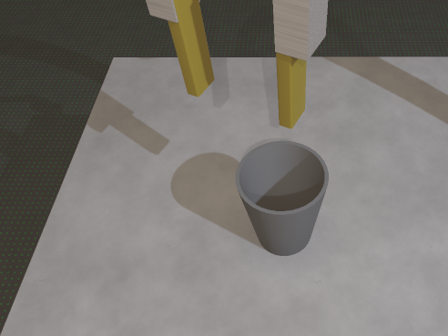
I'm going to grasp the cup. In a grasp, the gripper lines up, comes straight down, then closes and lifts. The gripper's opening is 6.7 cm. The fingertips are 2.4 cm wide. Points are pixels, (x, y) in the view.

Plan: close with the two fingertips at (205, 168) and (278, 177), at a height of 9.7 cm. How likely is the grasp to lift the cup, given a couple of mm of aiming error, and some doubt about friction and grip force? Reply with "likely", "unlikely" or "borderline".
borderline
